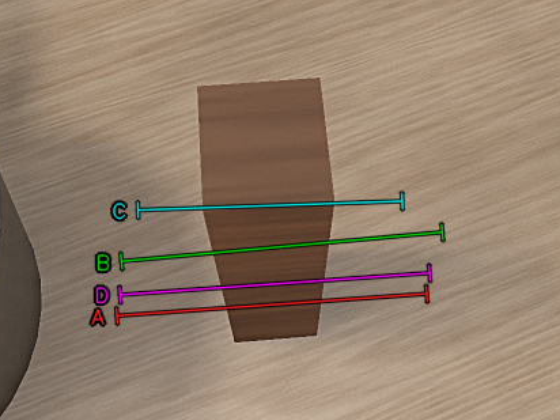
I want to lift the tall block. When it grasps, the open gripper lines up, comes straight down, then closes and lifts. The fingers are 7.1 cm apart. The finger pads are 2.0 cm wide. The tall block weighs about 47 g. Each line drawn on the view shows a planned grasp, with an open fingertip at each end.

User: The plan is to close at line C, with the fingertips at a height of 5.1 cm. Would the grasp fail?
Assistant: No.
